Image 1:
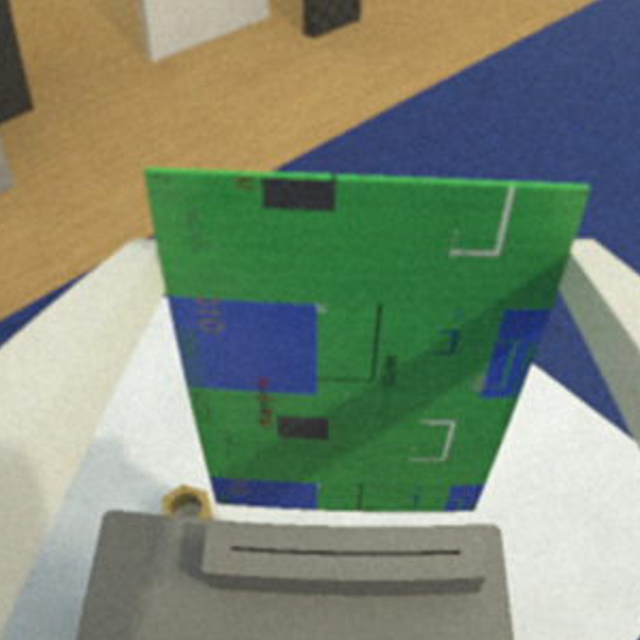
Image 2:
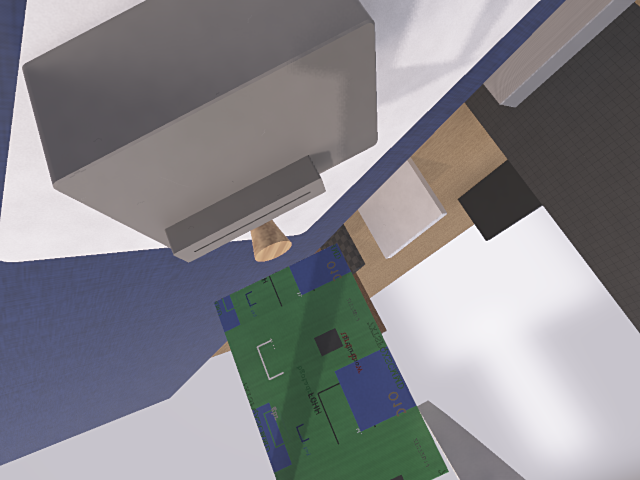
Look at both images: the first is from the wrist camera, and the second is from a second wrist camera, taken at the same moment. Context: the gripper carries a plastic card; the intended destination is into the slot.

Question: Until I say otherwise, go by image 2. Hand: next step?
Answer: It's lined up and straight, so slide it straight in.

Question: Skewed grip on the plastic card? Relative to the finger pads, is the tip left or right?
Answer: Right
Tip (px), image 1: [345, 510]
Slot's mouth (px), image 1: [345, 553]
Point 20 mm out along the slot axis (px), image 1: [345, 519]
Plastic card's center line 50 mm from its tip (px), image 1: [356, 367]
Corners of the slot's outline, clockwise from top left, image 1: [235, 546], [455, 549], [455, 554], [234, 550]
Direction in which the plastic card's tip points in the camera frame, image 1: [-0.05, 0.81, 0.59]
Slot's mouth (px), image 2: [252, 221]
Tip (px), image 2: [275, 272]
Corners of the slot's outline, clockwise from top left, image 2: [196, 250], [307, 192], [308, 193], [197, 251]
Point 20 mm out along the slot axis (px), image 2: [271, 263]
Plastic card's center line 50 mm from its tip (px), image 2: [327, 397]
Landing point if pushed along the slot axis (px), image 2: [252, 221]
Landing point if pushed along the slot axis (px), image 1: [345, 553]

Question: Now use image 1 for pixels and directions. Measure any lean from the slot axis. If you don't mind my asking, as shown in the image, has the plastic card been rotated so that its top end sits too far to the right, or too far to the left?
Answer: Its top end sits 2° too far to the right.
